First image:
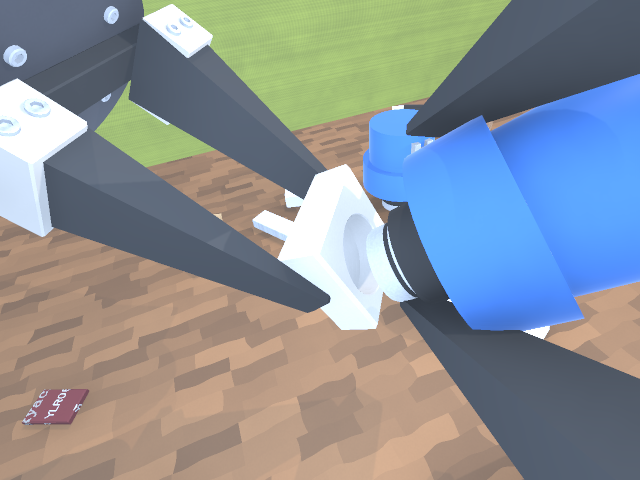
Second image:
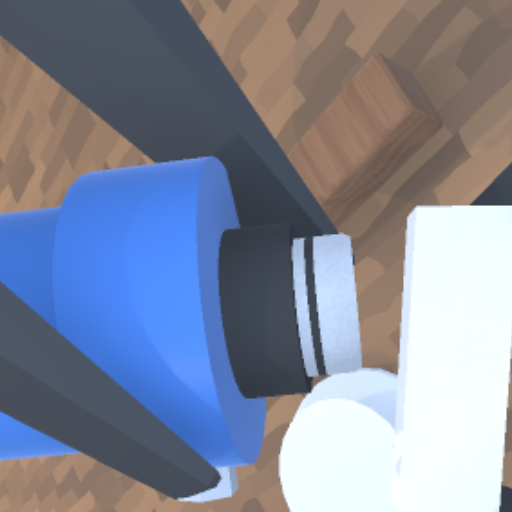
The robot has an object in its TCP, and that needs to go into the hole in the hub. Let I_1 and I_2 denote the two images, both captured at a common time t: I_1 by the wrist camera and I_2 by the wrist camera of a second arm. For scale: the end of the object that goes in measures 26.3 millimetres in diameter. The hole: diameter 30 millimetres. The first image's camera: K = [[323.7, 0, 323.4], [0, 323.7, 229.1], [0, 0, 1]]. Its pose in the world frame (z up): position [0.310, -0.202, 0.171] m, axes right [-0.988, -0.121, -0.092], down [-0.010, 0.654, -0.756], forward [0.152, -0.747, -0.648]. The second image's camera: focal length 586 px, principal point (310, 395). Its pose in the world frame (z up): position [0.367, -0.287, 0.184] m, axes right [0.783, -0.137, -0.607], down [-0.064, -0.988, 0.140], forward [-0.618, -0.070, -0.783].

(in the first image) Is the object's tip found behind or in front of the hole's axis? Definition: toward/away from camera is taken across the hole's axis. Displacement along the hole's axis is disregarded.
In front

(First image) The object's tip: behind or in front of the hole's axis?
In front

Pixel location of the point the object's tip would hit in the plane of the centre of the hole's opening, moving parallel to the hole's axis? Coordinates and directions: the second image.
(409, 304)

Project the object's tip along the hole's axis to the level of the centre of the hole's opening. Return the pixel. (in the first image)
(360, 268)

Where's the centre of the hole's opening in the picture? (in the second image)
(407, 345)

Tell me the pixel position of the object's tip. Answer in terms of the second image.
(356, 303)

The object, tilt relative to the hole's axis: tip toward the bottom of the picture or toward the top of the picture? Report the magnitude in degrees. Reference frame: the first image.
Down, 12 degrees

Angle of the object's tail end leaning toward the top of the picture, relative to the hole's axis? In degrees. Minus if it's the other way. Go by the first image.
+12

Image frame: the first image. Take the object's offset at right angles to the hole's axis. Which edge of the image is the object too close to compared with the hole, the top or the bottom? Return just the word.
bottom

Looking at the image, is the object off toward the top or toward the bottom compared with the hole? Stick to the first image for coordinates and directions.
It's off toward the bottom of the image.

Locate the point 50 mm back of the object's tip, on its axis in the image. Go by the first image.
(552, 201)

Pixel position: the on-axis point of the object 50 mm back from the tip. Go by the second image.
(104, 330)

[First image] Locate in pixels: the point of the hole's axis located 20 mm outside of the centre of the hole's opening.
(416, 244)

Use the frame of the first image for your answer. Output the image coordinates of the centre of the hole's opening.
(364, 253)

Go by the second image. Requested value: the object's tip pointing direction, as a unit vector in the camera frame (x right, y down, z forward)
[0.99, -0.09, -0.08]

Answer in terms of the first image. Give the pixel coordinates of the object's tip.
(386, 265)

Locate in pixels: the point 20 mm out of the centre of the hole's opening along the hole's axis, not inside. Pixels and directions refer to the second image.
(305, 341)

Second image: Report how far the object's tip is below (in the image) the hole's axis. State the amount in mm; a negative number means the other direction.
-7.7

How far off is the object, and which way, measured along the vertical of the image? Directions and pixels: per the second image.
7.7 mm toward the top
